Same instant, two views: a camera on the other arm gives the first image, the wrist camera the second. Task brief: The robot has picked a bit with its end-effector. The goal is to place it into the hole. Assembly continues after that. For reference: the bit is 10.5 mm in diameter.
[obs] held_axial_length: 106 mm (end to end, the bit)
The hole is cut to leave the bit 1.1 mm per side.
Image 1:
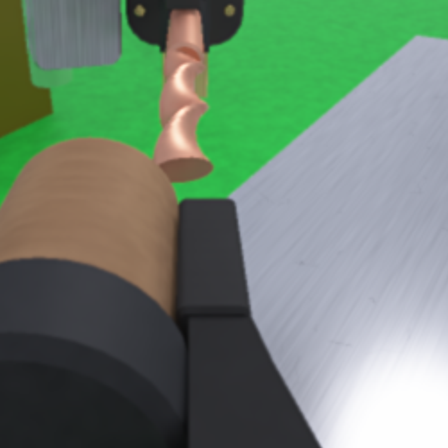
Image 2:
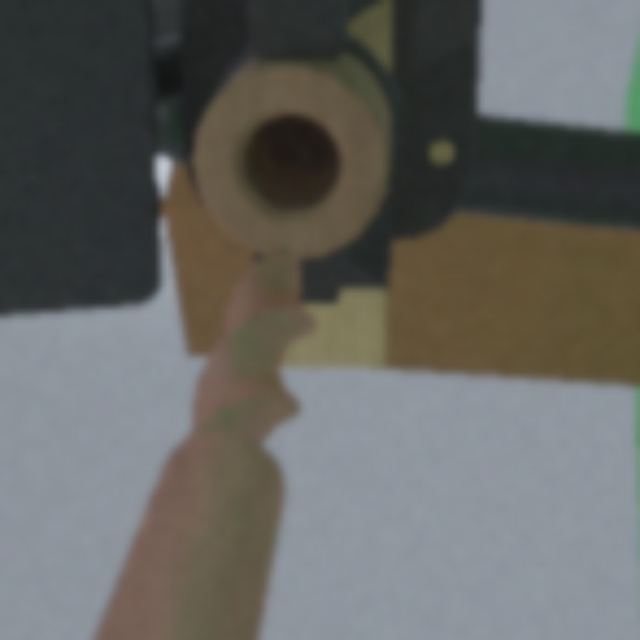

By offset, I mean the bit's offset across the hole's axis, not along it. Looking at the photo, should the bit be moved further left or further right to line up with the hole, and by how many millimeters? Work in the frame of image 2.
Further right, 1 mm

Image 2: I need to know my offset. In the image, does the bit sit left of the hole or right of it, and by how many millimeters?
Left of it, 1 mm

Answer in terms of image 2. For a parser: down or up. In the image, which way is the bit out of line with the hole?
down

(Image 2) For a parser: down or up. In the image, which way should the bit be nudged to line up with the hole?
up

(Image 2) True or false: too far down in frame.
True
